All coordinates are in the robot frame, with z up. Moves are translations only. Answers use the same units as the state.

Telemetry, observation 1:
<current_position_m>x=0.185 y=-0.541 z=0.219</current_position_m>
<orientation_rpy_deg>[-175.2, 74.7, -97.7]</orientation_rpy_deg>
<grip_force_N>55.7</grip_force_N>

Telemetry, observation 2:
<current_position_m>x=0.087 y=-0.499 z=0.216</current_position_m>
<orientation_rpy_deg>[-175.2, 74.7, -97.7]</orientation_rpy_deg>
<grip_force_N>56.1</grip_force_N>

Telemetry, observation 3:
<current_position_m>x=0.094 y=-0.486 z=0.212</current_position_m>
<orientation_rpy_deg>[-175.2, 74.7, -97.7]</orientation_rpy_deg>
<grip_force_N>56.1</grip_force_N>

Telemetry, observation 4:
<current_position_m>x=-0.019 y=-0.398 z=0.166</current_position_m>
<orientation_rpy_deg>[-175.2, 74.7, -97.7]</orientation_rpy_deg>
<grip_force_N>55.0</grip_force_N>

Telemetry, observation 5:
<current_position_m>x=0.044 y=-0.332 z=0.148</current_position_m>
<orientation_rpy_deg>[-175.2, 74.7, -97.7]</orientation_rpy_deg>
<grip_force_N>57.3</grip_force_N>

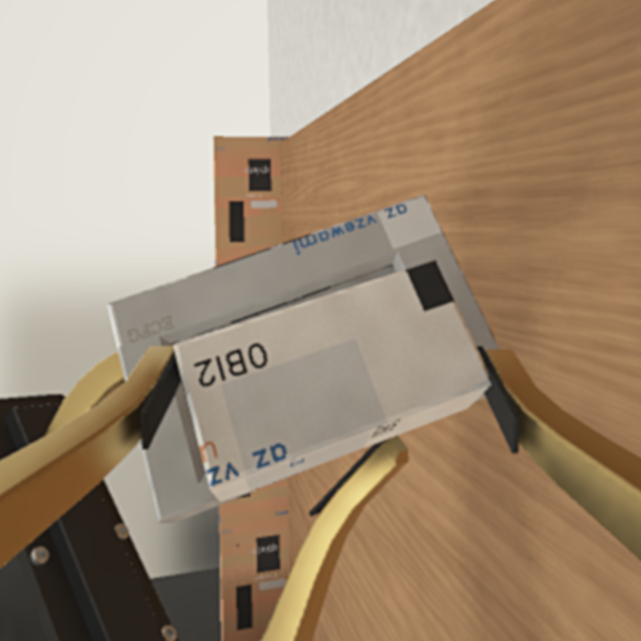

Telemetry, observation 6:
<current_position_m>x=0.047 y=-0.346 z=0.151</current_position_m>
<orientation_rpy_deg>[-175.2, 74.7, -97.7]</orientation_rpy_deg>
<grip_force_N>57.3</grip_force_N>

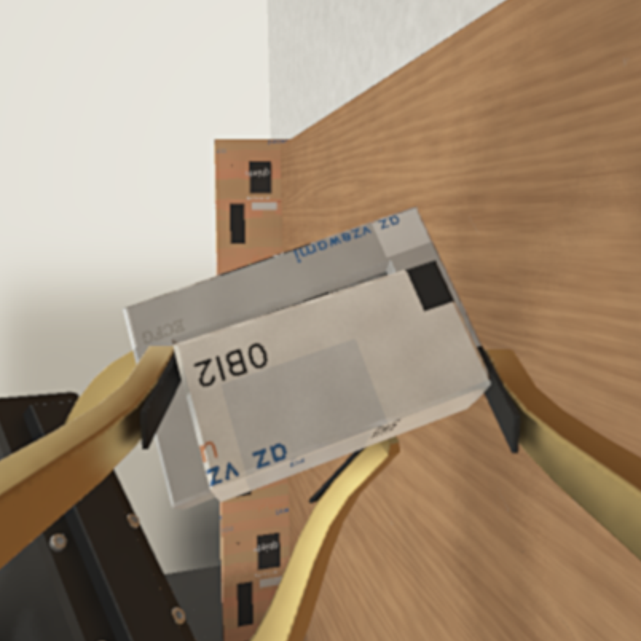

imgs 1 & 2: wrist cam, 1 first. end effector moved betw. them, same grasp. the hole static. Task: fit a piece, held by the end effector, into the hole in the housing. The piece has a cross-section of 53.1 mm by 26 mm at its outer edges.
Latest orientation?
[-175.2, 74.7, -97.7]
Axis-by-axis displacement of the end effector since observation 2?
x=-0.040 y=0.153 z=-0.065
